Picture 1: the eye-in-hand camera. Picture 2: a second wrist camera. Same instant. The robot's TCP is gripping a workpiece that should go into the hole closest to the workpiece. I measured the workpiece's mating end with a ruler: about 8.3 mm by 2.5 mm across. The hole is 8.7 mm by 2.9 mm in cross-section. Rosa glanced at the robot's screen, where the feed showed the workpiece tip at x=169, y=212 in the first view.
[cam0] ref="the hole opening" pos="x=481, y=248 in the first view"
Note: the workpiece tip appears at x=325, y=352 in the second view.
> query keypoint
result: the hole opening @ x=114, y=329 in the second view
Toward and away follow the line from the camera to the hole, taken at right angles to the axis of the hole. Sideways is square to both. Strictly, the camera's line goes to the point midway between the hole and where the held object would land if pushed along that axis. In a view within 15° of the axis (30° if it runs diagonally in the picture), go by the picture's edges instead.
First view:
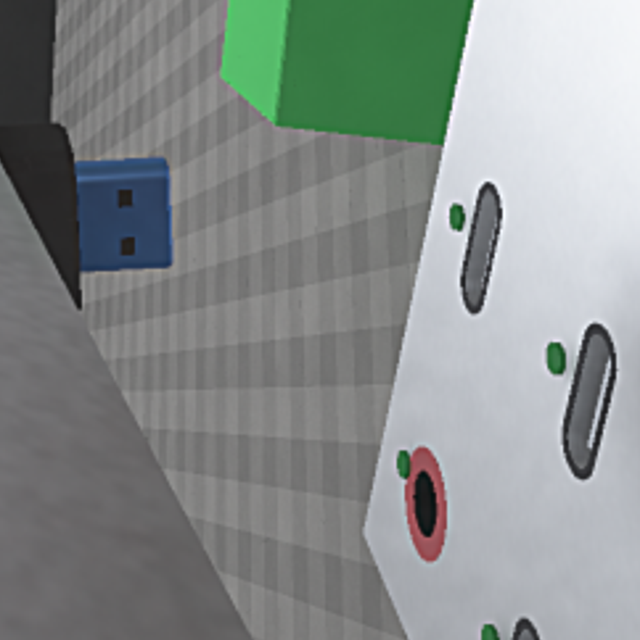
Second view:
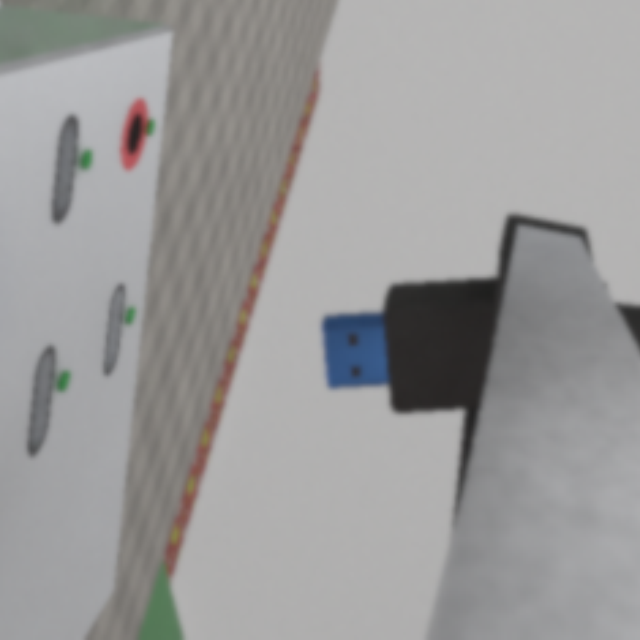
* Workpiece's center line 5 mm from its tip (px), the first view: x=100, y=215
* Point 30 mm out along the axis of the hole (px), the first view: x=74, y=202
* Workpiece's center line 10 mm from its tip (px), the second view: x=417, y=346
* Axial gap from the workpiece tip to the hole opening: 23.0 mm
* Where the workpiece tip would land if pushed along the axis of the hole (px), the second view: x=114, y=329
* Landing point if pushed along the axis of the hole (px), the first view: x=480, y=247
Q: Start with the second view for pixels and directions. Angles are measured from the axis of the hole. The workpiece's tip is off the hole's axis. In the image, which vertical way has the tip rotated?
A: Down
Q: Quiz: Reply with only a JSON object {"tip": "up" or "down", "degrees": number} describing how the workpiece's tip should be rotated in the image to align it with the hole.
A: {"tip": "up", "degrees": 9}
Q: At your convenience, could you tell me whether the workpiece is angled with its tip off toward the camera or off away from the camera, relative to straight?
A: Away
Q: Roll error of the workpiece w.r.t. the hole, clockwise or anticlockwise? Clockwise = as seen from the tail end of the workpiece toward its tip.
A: Anticlockwise
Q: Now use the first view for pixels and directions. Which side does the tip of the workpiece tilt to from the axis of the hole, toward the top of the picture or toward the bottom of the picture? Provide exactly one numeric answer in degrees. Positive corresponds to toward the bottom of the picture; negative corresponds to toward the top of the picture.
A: -9
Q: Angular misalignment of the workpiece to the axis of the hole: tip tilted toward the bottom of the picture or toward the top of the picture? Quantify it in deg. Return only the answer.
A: Up, 9 deg
